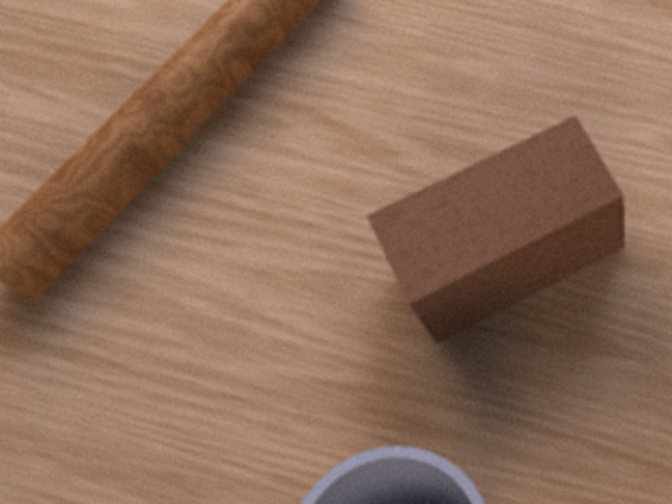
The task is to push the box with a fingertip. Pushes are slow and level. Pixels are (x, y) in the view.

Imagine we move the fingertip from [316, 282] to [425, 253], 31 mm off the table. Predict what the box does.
It slides along with almost no turn.
